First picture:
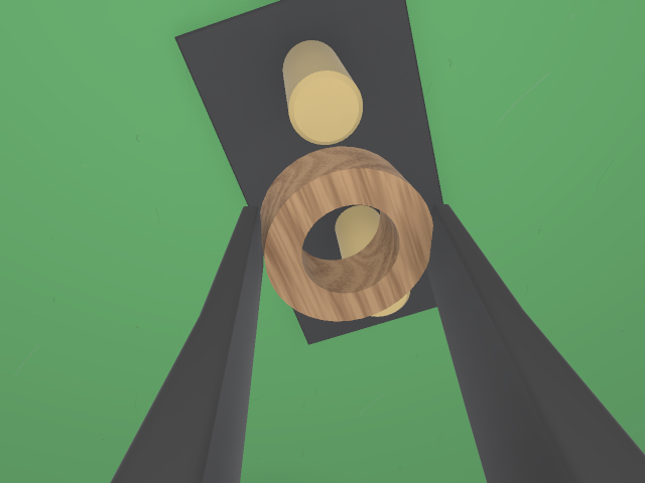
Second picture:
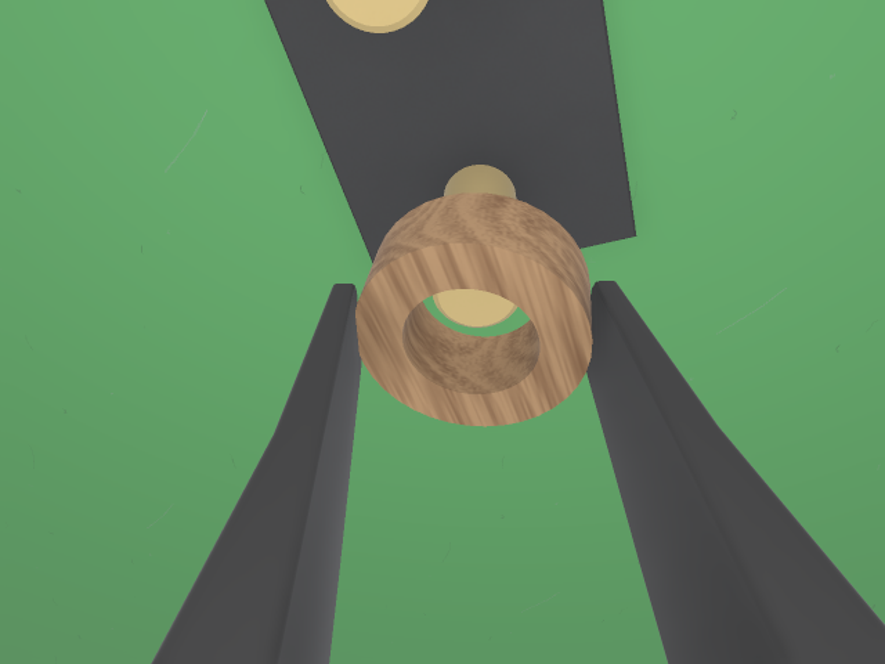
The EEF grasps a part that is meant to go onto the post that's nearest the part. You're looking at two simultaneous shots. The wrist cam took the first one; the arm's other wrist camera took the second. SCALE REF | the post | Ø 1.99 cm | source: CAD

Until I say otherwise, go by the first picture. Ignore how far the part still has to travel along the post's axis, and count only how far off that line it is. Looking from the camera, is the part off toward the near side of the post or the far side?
Far side
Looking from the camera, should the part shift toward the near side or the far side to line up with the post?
Near side
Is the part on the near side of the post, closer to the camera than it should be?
No
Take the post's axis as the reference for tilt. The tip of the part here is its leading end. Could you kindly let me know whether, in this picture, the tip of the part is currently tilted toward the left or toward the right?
The tip is tilted toward the left.
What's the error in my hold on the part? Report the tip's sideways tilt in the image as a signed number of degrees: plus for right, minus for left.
-6°
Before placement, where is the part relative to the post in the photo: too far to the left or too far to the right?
It's too far to the left.
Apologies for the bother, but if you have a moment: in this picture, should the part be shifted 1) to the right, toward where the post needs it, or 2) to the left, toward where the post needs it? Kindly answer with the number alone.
1
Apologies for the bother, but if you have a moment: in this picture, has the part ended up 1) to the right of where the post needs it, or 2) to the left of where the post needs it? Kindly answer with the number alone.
2
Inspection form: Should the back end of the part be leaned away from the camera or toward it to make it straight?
The back end should be leaned 2° away from the camera.
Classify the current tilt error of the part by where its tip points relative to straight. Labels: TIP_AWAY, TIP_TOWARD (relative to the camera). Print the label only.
TIP_AWAY
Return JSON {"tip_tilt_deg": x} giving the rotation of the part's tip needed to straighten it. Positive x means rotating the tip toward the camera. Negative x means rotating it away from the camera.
{"tip_tilt_deg": 2}
